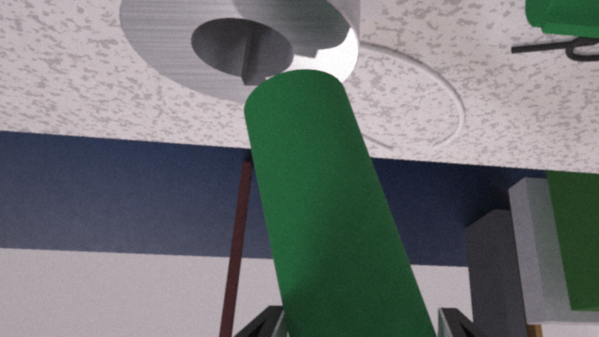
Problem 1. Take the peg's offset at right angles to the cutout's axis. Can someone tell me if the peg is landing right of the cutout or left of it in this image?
It's landing right of it.
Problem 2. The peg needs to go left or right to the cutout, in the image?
Left
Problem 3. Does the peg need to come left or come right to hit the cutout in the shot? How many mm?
Left, 20 mm
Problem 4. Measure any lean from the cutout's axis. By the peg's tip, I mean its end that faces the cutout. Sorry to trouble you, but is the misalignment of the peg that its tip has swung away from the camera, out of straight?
Yes
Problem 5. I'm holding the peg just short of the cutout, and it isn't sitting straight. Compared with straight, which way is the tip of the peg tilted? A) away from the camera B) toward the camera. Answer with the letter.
A
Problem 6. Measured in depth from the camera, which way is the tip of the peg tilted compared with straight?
Away from the camera
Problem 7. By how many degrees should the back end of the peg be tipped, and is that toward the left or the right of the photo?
15°, toward the left.
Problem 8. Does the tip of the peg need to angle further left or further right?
Further right
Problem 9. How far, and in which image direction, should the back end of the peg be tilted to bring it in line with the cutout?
15° to the left
